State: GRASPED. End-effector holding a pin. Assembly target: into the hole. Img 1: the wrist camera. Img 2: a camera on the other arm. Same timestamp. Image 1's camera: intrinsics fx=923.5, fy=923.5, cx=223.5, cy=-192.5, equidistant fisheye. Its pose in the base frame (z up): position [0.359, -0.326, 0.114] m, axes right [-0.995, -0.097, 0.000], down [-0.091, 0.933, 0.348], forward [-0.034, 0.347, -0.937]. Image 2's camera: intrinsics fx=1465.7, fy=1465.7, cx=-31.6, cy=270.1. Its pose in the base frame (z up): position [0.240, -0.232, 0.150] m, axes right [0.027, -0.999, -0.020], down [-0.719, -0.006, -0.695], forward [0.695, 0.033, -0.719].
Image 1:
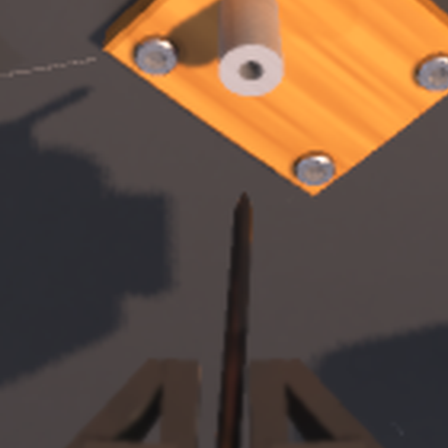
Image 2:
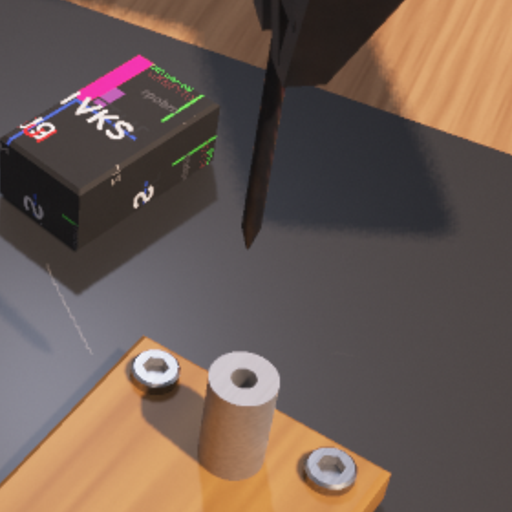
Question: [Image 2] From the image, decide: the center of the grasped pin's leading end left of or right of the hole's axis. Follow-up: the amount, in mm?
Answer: Left, 2.0 mm
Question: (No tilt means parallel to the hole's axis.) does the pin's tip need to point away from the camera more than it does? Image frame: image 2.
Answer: yes
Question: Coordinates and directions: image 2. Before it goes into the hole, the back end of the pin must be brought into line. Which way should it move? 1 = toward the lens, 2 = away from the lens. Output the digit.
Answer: 1
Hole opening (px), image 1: (251, 71)
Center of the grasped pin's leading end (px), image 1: (244, 192)
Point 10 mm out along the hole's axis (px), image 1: (253, 122)
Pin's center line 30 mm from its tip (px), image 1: (229, 424)
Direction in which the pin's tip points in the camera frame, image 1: [0.06, -0.33, 0.94]
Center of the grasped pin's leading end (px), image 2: (247, 248)
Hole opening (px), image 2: (244, 378)
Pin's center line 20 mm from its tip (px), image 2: (273, 92)
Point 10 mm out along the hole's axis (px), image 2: (254, 319)
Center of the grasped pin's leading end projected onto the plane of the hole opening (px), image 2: (227, 371)
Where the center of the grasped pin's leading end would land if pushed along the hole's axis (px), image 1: (241, 82)
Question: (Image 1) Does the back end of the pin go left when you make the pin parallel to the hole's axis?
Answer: No
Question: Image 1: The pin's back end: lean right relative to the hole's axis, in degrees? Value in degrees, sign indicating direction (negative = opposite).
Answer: -3
